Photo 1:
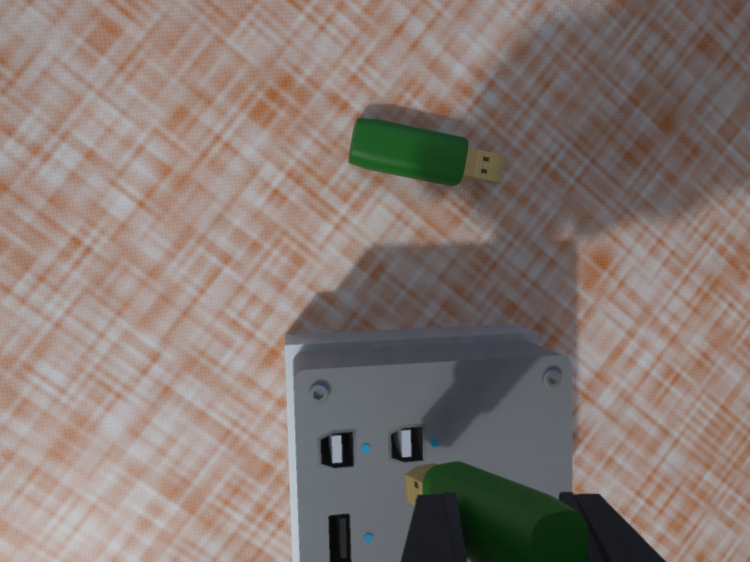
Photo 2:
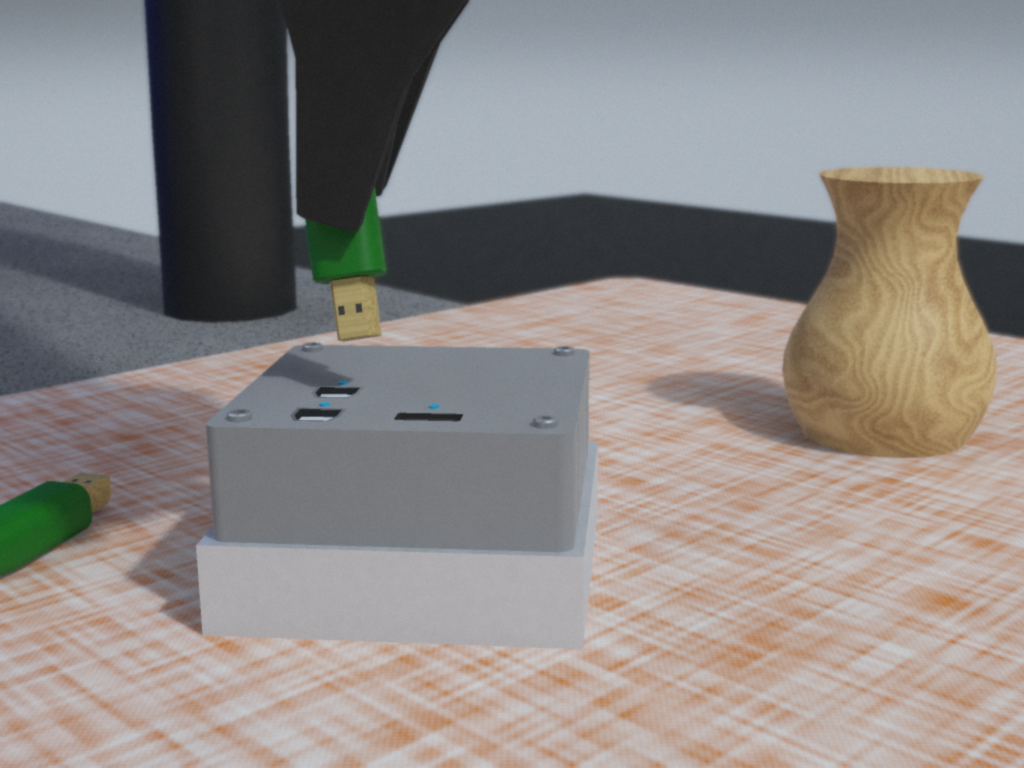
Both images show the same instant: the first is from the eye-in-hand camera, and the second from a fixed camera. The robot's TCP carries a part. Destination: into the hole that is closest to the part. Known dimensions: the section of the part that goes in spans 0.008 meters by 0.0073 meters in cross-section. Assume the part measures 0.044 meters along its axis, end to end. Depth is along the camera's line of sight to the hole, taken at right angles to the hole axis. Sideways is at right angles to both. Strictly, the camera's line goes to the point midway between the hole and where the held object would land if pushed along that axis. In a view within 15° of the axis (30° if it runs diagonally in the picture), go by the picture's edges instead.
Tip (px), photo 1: [420, 484]
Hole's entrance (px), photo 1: [407, 444]
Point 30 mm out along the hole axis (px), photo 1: [441, 502]
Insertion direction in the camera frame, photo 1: [-0.15, -0.06, 0.99]
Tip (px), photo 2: [358, 338]
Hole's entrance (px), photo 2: [336, 392]
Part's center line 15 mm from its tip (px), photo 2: [348, 263]
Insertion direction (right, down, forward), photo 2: [0.01, 0.97, 0.25]
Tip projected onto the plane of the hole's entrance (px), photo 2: [360, 392]
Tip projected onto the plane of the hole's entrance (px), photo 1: [409, 464]
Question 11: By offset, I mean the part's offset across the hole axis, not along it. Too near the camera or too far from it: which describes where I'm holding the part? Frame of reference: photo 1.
Too far from it.
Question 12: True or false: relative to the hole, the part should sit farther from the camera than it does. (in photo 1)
False
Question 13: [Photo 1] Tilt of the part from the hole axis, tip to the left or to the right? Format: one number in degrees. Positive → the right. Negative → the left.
-16
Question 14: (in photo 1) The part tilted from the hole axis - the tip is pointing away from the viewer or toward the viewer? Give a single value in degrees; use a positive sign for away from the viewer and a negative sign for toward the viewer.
1
